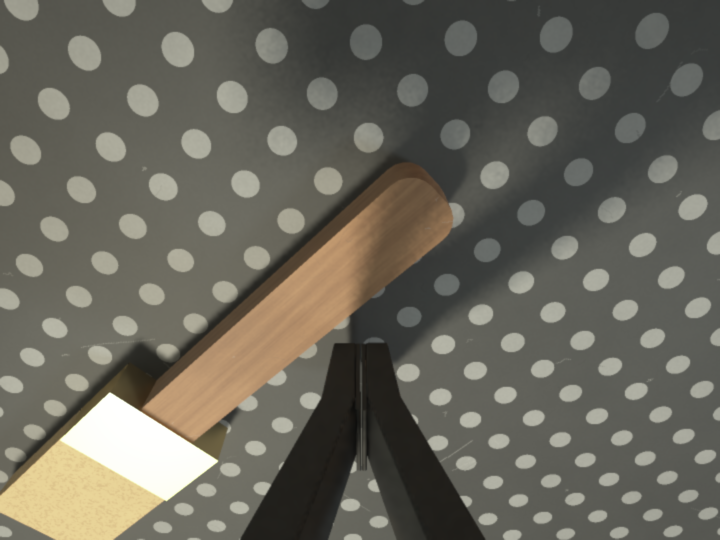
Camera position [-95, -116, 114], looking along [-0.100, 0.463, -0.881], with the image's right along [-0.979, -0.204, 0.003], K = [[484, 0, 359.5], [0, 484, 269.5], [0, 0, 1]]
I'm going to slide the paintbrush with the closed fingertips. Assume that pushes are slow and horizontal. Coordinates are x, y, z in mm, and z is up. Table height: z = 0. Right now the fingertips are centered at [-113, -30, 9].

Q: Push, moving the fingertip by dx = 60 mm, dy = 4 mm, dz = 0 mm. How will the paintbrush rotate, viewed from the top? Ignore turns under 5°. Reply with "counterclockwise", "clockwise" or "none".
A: counterclockwise

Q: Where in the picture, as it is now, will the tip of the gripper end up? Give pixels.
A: [139, 349]

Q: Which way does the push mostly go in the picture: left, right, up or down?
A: left

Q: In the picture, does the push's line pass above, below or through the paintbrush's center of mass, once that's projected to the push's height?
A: Above it

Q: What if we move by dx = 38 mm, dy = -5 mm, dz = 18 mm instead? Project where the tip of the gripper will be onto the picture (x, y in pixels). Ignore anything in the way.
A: [203, 379]
